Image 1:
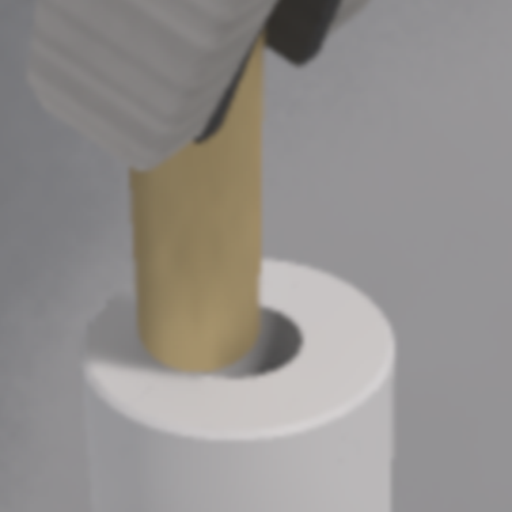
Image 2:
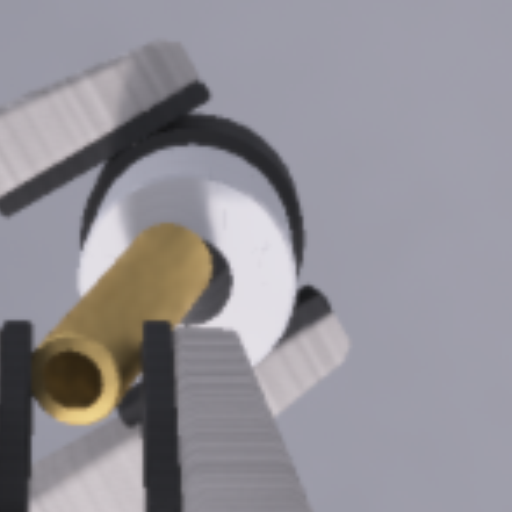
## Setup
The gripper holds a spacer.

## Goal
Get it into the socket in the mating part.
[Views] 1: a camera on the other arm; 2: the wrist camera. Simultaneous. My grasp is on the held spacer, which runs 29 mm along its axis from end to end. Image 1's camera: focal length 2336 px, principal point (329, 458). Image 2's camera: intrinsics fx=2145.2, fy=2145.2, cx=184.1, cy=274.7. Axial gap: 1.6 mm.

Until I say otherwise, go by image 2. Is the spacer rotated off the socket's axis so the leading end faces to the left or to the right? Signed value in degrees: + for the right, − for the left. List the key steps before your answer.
Leading end at (170, 263)
20 mm back along its center line: (107, 339)
If it were straight, that would be at (163, 305)
The difference has a component of 56.2 px to the left
At about 12.03 px/mm, that's 56.2 / 12.03 = 4.7 mm
Its back end leans asin(4.7 / 20) = 14° that way, so its leading end points to the right
Answer: 14
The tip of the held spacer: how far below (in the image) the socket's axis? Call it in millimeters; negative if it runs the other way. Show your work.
Leading end at (170, 263), socket at (187, 281)
Gap along the axis ≈ 1.6 mm
Pushed straight in, it lands at (170, 260)
Its miss has a component of 20.8 px toward the top of the picture
Scale that way ≈ 10.62 px/mm
Offset = 20.8 / 10.62 = 2.0 mm
Answer: -2.0
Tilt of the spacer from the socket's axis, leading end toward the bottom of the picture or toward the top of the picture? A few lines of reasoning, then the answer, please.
Leading end at (170, 263)
20 mm back along its center line: (107, 339)
If it were straight, that would be at (163, 305)
The difference has a component of 36.0 px toward the bottom of the picture
At about 11.8 px/mm, that's 36.0 / 11.8 = 3.1 mm
Its back end leans asin(3.1 / 20) = 9° that way, so its leading end points toward the top of the picture
Answer: Up
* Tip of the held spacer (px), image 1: (198, 324)
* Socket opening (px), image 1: (237, 340)
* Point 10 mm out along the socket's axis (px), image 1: (233, 207)
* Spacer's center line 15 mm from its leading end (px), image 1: (195, 161)
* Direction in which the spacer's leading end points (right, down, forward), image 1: [-0.03, 0.59, 0.81]
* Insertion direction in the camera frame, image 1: [0.00, 0.79, 0.61]
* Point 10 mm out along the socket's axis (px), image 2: (184, 302)
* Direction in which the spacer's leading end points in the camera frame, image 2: [0.26, -0.32, 0.91]
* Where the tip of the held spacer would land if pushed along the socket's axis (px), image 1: (199, 344)
